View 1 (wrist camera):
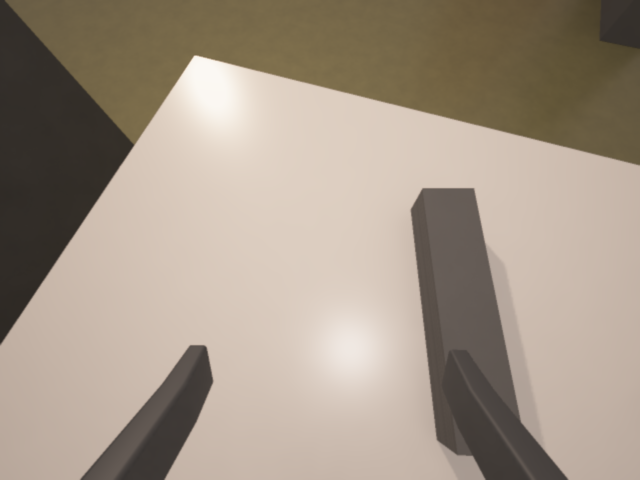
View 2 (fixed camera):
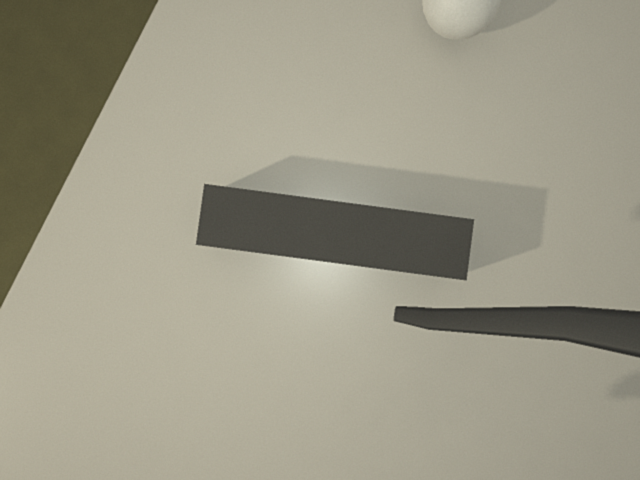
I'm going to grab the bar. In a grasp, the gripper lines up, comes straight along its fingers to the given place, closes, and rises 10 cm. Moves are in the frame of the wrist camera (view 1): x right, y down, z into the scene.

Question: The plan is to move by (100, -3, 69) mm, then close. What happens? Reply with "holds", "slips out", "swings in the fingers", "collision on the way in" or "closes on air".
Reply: holds

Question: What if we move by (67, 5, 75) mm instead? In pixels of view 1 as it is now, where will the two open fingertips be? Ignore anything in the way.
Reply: (361, 324) and (505, 327)

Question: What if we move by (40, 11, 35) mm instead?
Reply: (316, 358) and (498, 362)
